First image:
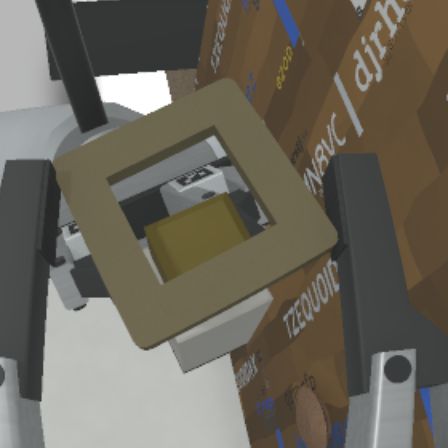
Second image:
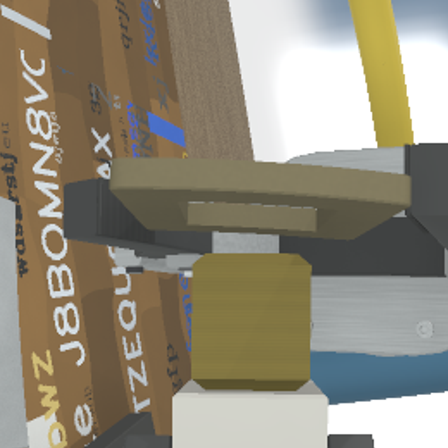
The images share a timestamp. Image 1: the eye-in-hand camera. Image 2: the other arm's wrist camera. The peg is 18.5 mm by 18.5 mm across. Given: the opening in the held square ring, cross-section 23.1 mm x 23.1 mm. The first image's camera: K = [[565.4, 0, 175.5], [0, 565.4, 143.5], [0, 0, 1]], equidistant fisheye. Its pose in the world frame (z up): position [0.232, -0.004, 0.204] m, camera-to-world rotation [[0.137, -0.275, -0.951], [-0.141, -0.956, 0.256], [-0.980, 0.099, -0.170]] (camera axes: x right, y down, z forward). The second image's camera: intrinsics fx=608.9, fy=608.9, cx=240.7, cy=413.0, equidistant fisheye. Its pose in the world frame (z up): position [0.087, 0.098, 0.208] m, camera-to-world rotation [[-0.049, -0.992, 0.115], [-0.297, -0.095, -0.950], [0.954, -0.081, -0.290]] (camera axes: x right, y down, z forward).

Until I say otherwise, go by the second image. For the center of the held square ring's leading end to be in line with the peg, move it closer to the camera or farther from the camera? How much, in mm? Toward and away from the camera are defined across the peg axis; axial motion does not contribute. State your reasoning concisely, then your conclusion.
The second image: leading end at (254, 217), peg at (252, 257)
The first image: leading end at (190, 209), peg at (205, 245)
Let g be the gap along the axis, d the offset away from the second image's camera, and s the offset to the right in the second image
s ≈ 0.4 mm
In the second image it looks 6.6 mm out along the axis: 1.0 g - 0.1 d = 6.6
In the first image it looks 6.6 mm out along the axis: 0.32 g - 0.83 d - 0.45 s = 6.6
Solving: g = 6.0 mm, d = -5.8 mm
Final answer: Farther, 5.8 mm
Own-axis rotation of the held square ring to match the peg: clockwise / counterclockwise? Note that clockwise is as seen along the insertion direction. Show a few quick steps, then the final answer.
Across its leading end, its midline runs from (129, 213) to (377, 226)
Matched to the peg, that would run from (131, 214) to (378, 225)
So it's rolled about 3° counterclockwise
Final answer: Clockwise
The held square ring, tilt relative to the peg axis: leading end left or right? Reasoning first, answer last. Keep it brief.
Leading end at (254, 217)
10 mm back along its center line: (257, 157)
If it were straight, that would be at (255, 157)
The difference has a component of 2.3 px right
At about 6.2 px/mm, that's 2.3 / 6.2 = 0.4 mm
Its back end leans asin(0.4 / 10) = 2° that way, so its leading end points left
Final answer: Left
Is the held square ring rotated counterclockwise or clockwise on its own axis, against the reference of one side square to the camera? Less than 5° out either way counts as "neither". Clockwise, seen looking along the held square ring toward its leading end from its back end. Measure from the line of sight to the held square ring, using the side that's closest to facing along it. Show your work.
Across its leading end, its midline runs from (129, 213) to (377, 226)
Square to the camera, that would run from (130, 214) to (378, 225)
So it's rolled about 2° counterclockwise
Final answer: neither
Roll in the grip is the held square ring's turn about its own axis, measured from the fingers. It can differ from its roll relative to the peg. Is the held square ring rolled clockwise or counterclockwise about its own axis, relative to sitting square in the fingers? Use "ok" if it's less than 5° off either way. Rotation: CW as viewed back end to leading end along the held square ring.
Counterclockwise
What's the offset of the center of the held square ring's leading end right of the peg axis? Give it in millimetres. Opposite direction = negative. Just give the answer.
+0.4
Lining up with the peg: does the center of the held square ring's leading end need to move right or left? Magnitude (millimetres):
Left, 0.4 mm
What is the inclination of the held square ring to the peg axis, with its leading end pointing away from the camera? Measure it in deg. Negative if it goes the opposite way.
0
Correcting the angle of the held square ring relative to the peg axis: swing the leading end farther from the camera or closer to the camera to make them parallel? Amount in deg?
0°
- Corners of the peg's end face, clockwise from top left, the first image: (156, 228), (222, 199), (255, 261), (187, 293)
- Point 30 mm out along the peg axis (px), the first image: (208, 179)
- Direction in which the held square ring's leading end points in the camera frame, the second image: [-0.05, 0.99, 0.16]
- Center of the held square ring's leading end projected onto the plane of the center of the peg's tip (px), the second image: (254, 254)
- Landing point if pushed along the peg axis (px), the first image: (190, 220)
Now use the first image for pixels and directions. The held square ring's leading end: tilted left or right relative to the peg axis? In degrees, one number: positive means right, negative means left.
+2
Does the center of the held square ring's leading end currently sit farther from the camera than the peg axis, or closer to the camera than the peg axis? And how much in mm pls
Farther, 5.1 mm
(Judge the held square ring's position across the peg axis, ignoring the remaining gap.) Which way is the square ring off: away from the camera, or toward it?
away
